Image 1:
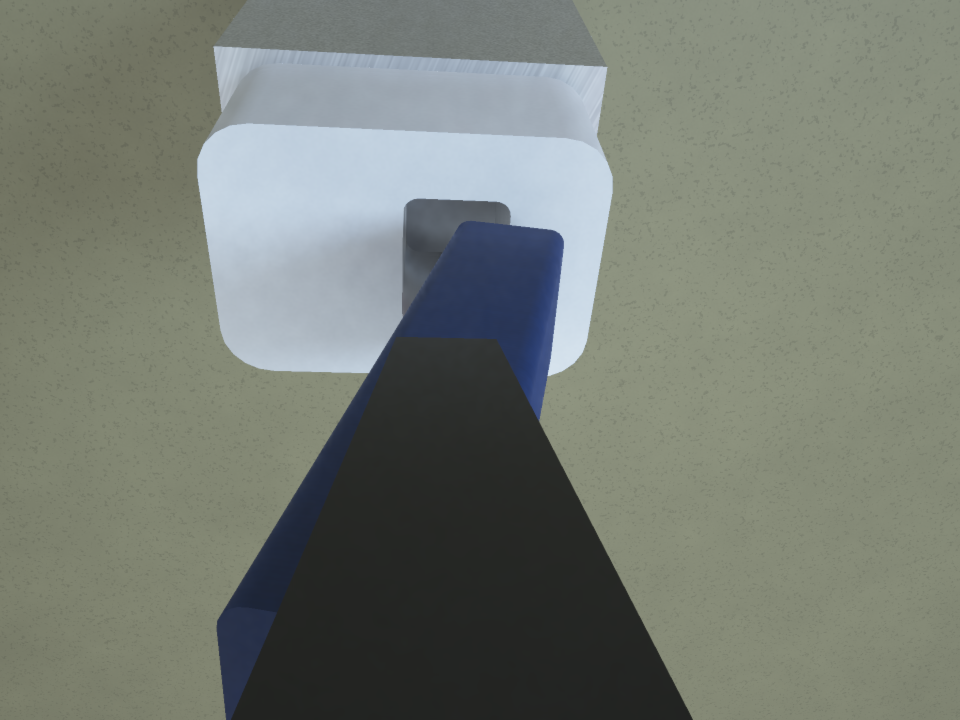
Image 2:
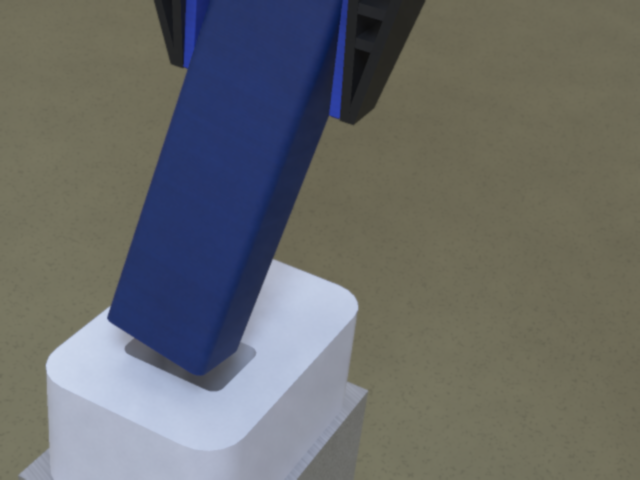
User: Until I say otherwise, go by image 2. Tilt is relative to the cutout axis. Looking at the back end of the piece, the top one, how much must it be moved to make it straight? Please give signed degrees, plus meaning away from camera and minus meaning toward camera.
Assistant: -5°

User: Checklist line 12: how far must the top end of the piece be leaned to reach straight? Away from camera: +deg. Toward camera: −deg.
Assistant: -5°

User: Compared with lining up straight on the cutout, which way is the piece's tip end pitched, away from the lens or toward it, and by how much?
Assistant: Toward the lens, 5°

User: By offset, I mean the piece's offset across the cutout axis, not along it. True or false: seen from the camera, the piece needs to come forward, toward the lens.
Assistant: False

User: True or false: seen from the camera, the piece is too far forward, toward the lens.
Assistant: True

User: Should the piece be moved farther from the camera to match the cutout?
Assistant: Yes

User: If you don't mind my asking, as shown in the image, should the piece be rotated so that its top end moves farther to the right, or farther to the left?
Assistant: Its top end should move 15° farther to the left.

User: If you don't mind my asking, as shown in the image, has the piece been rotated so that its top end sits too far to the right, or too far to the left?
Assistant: Its top end sits 15° too far to the right.

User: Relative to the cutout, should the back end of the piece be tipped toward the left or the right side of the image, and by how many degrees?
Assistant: Toward the left side, 15 degrees

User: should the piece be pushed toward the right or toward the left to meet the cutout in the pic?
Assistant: toward the right

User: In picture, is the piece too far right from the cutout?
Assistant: No
